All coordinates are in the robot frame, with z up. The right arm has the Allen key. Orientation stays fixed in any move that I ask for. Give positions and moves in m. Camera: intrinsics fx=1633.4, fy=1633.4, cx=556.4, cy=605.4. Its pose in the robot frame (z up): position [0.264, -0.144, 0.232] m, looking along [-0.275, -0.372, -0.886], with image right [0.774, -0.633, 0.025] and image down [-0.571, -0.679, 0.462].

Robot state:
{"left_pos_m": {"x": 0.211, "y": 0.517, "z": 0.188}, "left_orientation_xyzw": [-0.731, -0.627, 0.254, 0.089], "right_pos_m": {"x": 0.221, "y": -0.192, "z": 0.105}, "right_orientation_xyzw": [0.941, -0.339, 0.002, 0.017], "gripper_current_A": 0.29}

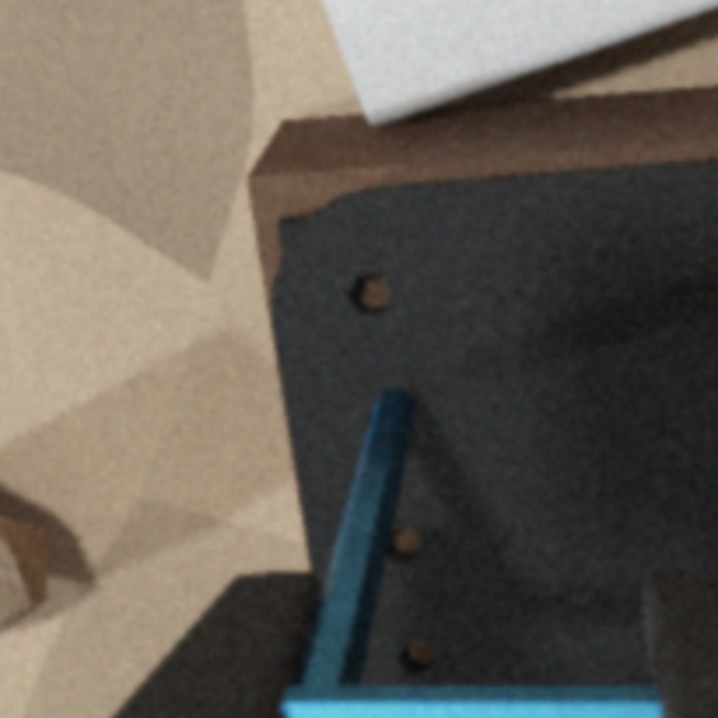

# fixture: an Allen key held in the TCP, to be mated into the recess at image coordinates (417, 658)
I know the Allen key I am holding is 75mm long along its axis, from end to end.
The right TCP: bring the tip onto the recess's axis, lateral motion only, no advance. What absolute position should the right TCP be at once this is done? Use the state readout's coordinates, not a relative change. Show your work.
Now at {"x": 0.221, "y": -0.192, "z": 0.105}
Move by {"x": -0.022, "y": -0.029, "z": 0.000}
x: 0.221 - 0.022 = 0.199
y: -0.192 - 0.029 = -0.221
z: 0.105 + 0.000 = 0.105
So: {"x": 0.199, "y": -0.221, "z": 0.105}
